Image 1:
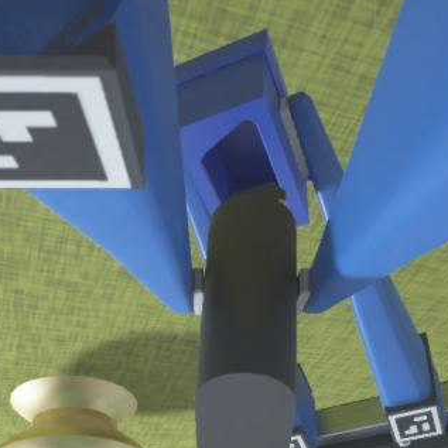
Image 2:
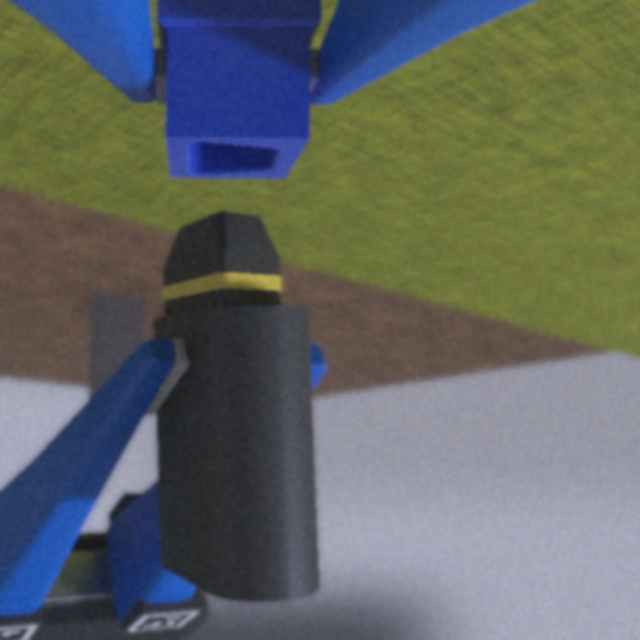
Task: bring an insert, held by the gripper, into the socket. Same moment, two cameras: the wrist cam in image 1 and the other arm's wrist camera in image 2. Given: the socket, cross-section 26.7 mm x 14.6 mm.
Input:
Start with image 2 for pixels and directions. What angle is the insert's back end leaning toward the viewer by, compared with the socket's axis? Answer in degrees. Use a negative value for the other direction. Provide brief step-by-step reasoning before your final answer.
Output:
Tip at (222, 220)
50 mm back along its center line: (233, 519)
If it were straight, that would be at (219, 517)
The difference has a component of 1.6 px toward the viewer
At about 1.24 px/mm, that's 1.6 / 1.24 = 1.3 mm
Its back end leans asin(1.3 / 50) = 1° that way, so its tip points away from the viewer
Answer: 1

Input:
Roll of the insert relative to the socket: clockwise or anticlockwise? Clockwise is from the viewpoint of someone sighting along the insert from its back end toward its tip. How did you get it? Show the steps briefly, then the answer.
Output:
Across its tip, its midline runs from (197, 220) to (247, 221)
Matched to the socket, that would run from (195, 221) to (249, 219)
So it's rolled about 22° clockwise
Answer: Clockwise

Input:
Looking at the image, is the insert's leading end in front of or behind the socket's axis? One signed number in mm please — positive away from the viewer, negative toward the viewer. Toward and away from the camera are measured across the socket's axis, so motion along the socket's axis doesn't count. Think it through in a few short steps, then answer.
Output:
Image 2: tip at (222, 220), socket at (232, 160)
Image 1: tip at (252, 214), socket at (243, 180)
Let g be the gap along the axis, d the offset away from image 2's camera, and s the offset to the right in image 2
s ≈ -1.5 mm
In image 2 it looks 10.2 mm out along the axis: 0.98 g + 0.2 d = 10.2
In image 1 it looks 7.1 mm out along the axis: 0.58 g - 0.75 d + 0.32 s = 7.1
Solving: g = 10.8 mm, d = -1.8 mm
Answer: -1.8
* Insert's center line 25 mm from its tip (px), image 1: (249, 297)
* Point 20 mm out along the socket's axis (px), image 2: (230, 276)
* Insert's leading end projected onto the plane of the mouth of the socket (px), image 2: (223, 158)
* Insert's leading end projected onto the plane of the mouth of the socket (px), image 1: (252, 184)

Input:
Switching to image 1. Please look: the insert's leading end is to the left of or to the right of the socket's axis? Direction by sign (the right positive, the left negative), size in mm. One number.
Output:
2.1

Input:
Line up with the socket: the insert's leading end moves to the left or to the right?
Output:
Left
